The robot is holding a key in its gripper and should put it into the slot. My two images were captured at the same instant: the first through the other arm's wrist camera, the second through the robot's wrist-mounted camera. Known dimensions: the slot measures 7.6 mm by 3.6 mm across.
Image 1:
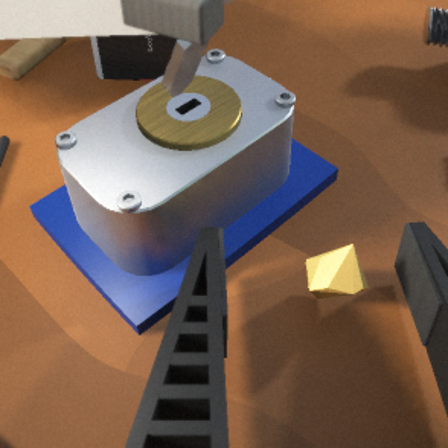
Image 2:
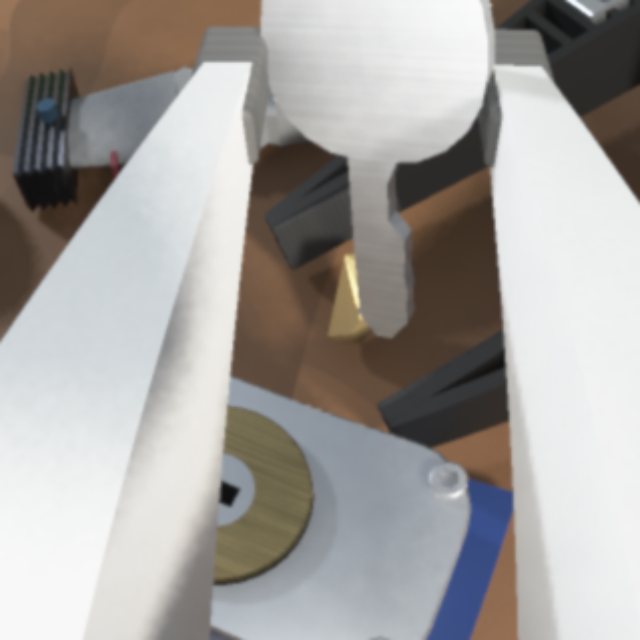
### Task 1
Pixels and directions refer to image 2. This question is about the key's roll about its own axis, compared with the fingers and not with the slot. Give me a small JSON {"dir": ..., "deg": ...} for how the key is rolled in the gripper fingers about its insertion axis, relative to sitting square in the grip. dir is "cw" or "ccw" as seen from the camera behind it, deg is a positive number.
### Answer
{"dir": "cw", "deg": 20.0}
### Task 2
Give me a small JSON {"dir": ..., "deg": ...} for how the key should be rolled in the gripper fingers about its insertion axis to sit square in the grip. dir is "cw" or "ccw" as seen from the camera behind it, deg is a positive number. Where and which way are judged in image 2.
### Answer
{"dir": "ccw", "deg": 20.0}
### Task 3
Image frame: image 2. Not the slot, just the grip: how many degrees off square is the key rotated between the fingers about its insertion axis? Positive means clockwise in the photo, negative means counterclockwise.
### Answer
20.0°
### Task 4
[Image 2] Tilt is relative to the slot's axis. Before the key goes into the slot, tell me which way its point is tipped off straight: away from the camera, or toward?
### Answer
Toward
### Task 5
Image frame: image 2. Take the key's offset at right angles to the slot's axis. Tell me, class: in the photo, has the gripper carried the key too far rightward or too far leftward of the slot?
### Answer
It has carried it too far rightward.
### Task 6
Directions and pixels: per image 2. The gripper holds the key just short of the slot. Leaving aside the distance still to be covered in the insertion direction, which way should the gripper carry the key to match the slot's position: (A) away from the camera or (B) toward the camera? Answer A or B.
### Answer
B
